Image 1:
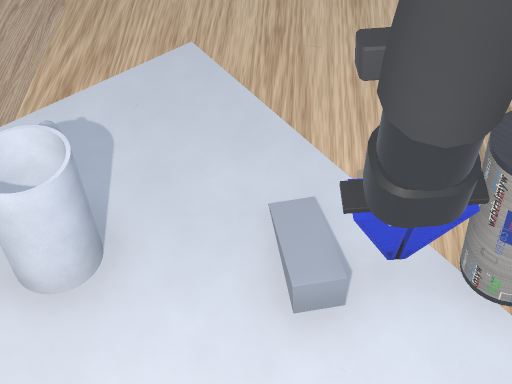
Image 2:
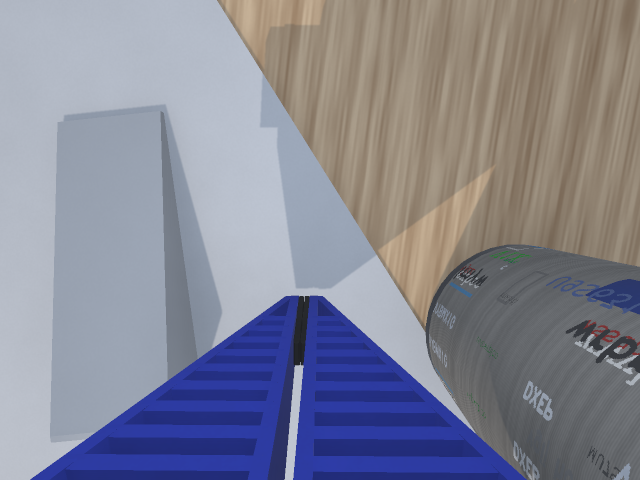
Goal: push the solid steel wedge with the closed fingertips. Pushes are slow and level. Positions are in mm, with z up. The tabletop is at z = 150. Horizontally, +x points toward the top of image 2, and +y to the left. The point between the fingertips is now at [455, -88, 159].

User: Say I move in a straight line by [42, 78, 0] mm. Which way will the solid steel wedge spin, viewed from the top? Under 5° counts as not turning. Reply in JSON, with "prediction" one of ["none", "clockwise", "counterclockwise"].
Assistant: {"prediction": "counterclockwise"}

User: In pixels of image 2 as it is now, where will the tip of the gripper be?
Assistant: [77, 186]

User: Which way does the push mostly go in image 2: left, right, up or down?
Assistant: left

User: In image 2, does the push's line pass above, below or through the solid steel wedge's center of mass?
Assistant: Above it
